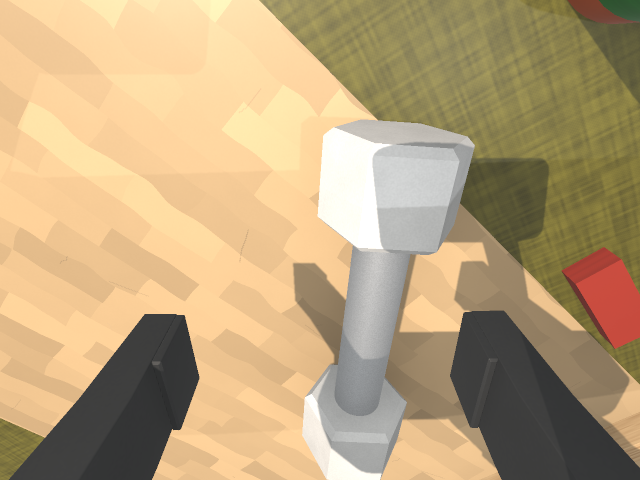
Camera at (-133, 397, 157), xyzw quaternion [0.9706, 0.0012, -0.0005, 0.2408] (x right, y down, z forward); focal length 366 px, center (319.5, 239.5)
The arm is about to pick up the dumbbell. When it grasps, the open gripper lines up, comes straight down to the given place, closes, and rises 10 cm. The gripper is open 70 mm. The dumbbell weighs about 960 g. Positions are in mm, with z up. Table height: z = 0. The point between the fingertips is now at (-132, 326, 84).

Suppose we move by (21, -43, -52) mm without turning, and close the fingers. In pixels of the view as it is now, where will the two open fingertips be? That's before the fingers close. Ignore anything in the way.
(291, 335) and (448, 334)

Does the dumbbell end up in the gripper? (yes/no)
no

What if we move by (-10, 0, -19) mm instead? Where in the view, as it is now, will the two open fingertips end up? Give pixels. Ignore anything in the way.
(179, 302) and (402, 300)

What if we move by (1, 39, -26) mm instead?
(203, 178) and (454, 174)
